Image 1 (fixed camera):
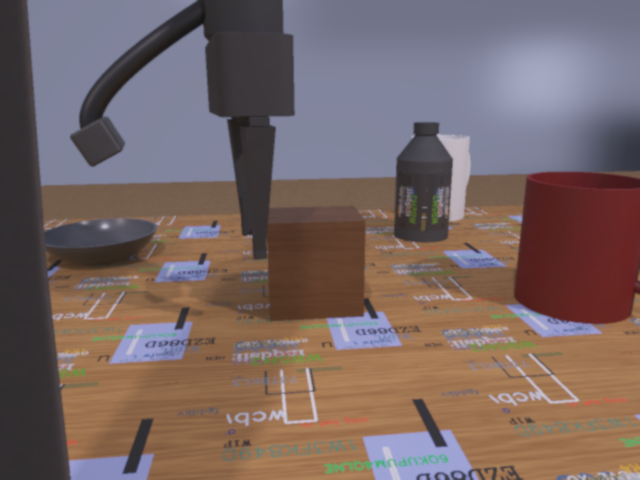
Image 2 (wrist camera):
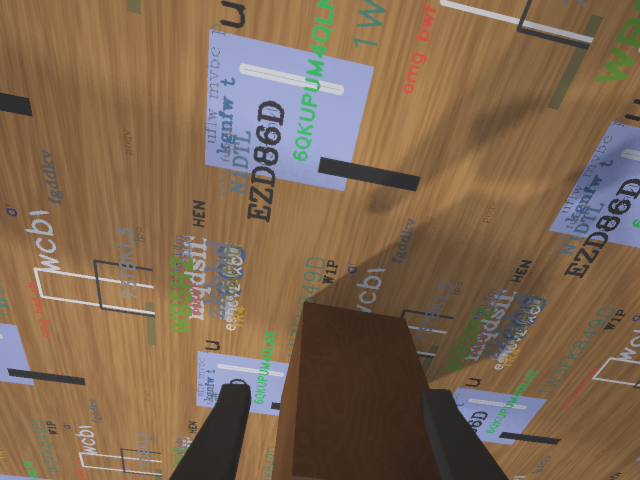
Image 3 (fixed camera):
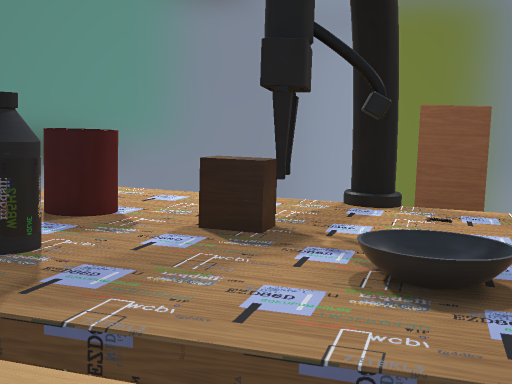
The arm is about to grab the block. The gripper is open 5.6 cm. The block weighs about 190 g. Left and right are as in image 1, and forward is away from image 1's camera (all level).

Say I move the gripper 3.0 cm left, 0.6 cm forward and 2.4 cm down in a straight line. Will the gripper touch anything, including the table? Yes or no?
No
